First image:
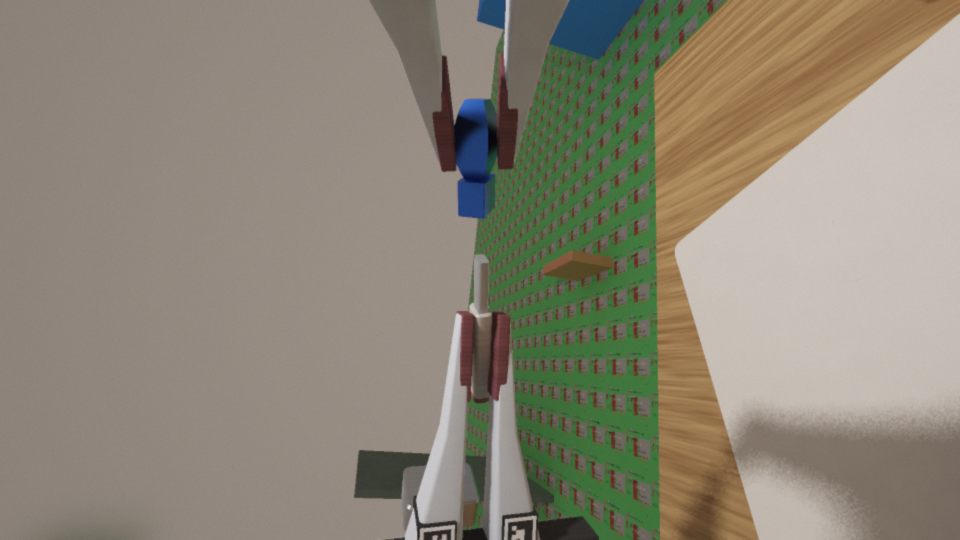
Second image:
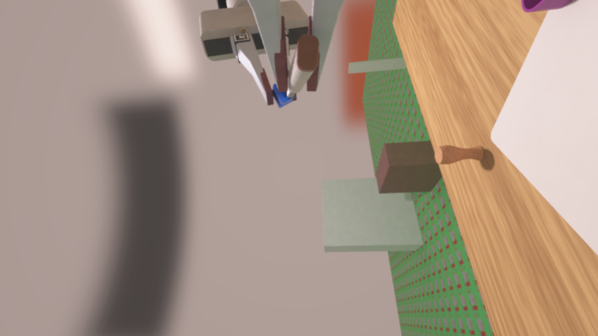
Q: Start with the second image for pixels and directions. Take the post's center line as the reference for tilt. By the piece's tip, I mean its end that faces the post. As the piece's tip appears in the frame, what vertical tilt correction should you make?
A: Tip tilted up
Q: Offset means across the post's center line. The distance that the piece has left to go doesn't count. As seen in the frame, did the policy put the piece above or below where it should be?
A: Above
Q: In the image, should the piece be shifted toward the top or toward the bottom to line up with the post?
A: Toward the bottom
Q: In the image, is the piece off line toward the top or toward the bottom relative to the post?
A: Toward the top
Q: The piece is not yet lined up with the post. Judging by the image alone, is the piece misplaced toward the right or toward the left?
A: Toward the left
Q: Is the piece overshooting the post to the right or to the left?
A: left
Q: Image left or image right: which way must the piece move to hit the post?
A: Image right
